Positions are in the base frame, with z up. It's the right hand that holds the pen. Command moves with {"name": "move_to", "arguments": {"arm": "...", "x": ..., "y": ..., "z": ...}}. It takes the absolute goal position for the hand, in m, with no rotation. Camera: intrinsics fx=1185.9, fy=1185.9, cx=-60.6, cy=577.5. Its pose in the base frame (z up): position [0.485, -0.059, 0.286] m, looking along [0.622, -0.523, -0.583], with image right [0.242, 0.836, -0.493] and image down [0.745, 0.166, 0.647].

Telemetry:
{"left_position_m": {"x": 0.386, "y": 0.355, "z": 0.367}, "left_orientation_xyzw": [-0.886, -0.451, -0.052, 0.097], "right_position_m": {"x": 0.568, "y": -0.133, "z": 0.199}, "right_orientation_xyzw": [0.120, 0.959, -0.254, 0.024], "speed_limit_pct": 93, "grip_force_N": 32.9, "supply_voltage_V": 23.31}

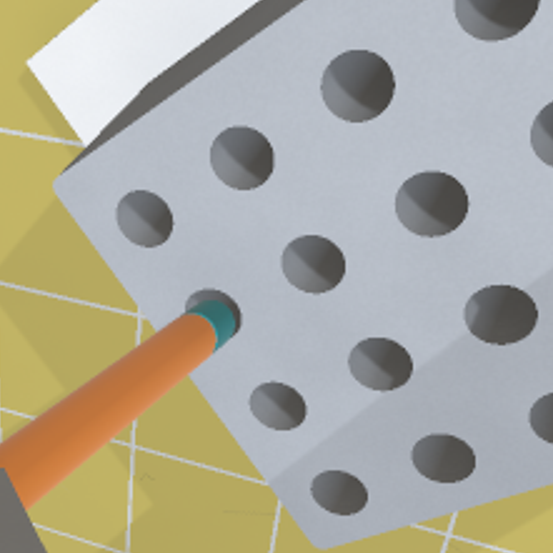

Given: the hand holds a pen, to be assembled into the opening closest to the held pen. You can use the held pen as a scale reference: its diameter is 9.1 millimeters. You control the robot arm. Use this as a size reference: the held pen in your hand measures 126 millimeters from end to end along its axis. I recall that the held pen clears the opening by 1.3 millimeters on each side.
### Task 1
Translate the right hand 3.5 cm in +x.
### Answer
{"name": "move_to", "arguments": {"arm": "right", "x": 0.603, "y": -0.133, "z": 0.199}}
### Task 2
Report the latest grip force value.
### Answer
32.9 N
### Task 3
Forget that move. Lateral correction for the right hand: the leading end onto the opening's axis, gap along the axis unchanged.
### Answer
{"name": "move_to", "arguments": {"arm": "right", "x": 0.572, "y": -0.137, "z": 0.199}}
